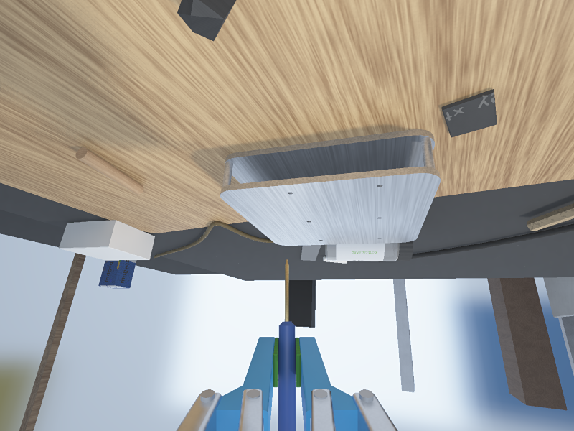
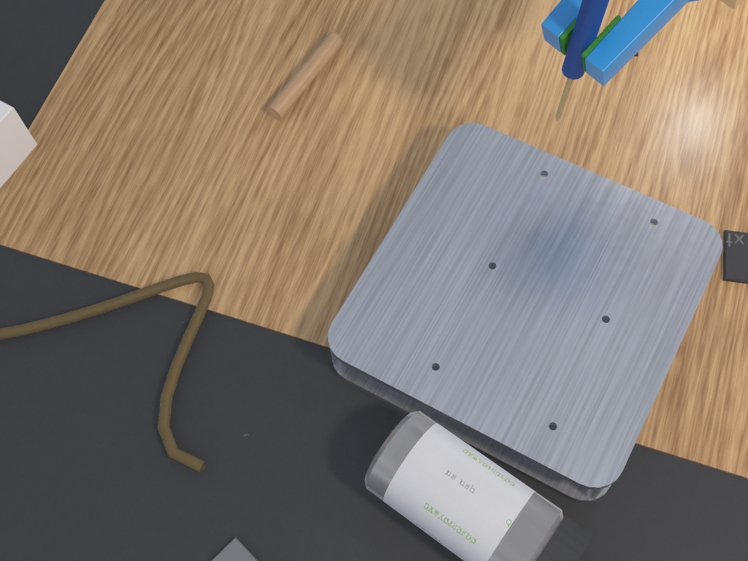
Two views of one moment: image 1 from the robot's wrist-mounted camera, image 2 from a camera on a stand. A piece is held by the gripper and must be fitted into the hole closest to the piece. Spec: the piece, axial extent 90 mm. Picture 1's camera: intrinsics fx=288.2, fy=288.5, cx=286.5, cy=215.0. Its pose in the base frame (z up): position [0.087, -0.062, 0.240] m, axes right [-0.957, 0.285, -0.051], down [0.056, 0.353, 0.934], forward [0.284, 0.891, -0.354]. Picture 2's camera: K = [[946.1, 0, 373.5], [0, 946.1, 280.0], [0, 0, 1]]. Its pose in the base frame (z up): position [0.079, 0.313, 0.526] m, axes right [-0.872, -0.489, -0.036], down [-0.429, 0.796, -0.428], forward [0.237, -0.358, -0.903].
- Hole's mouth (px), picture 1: (290, 193)
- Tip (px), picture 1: (286, 259)
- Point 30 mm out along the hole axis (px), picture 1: (287, 241)
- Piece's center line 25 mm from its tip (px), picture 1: (286, 306)
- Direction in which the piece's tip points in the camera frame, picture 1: [0.00, -0.93, 0.36]
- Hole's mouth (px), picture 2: (544, 173)
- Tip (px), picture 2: (556, 121)
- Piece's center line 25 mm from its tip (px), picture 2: (568, 84)
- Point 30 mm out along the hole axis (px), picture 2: (553, 135)
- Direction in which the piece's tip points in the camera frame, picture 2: [0.00, 0.40, 0.92]
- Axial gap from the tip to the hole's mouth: 40.4 mm
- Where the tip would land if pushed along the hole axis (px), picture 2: (543, 174)
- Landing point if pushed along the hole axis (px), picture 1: (290, 193)
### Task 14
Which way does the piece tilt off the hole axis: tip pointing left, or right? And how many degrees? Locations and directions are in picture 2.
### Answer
3° left
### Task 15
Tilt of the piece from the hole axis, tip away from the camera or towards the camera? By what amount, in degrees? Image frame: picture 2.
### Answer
1° away
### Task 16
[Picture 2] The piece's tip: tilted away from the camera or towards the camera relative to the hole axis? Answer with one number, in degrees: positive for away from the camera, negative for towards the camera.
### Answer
1
